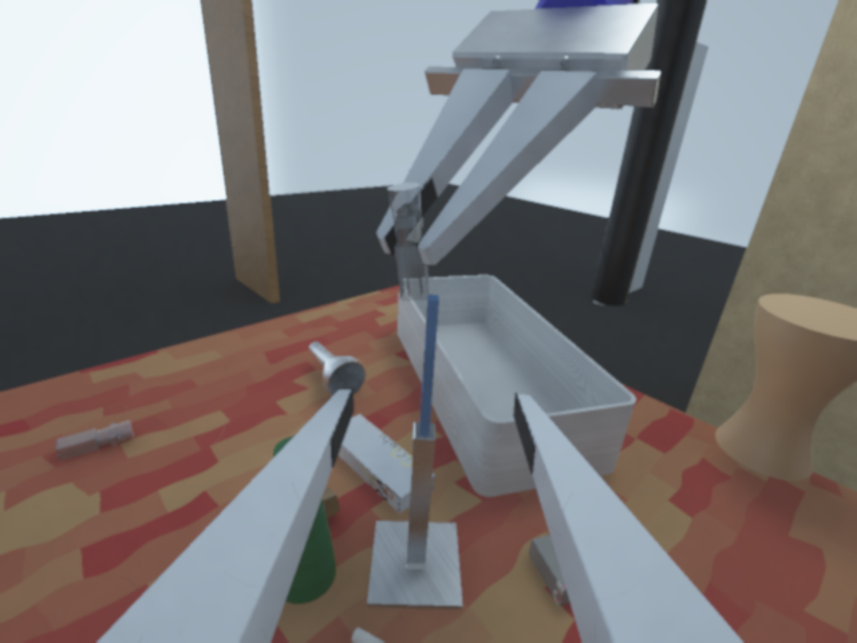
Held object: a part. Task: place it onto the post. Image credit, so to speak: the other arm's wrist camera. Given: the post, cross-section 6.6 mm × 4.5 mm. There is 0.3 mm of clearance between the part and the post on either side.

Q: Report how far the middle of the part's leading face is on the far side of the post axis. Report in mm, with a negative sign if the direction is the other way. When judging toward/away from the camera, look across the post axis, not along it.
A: -1
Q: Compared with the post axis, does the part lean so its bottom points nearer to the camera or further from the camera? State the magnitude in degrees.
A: 0.0°
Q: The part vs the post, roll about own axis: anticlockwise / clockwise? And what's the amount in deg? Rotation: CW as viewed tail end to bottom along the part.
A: clockwise, 4.7°
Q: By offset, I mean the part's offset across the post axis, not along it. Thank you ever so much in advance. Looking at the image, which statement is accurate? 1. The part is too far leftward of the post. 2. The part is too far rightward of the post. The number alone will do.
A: 1
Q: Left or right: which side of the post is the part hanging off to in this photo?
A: left
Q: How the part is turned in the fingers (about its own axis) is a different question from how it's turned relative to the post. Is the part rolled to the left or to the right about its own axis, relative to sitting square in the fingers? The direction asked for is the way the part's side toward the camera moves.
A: right
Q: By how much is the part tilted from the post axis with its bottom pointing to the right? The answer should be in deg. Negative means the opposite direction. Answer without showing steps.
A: 8.5
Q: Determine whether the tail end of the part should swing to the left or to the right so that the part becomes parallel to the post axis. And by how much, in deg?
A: right, 8.5°
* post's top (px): [433, 297]
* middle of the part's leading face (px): [415, 295]
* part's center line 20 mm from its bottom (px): [410, 246]
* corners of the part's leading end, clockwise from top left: [404, 290], [429, 288], [427, 300], [400, 301]
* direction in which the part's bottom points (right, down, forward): [0.09, 0.90, 0.43]
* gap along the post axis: 1 mm
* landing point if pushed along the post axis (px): [415, 297]
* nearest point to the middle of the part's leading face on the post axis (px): [433, 295]
